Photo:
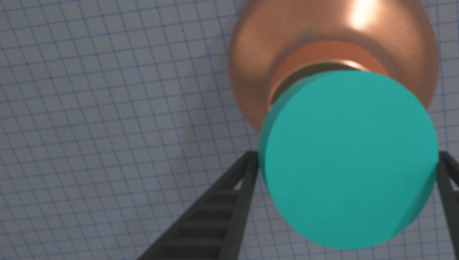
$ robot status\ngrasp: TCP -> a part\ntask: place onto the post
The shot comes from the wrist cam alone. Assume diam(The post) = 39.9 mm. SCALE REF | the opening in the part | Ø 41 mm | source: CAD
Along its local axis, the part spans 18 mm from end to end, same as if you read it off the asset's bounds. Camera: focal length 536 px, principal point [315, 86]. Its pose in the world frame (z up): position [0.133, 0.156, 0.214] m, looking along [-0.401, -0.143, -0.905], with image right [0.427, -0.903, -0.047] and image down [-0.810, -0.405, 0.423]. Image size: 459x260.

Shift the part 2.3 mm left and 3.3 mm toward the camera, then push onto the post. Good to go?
No. Swing the part's tail end 14 degrees left and 24 degrees away from the camera, pivoting on its leading end. Then make that move, and slide it straight on.

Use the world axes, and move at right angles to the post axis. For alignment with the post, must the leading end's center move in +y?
yes

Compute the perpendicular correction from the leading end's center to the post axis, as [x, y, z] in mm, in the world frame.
[2.0, 3.5, 0.0]

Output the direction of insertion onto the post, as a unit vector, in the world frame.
[0.00, 0.00, -1.00]

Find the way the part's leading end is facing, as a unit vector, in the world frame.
[-0.46, 0.05, -0.89]

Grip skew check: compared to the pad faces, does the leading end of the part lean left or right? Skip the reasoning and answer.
left
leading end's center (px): [337, 150]
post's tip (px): [330, 120]
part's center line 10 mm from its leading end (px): [346, 155]
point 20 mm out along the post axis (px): [328, 156]
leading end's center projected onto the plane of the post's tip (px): [337, 130]
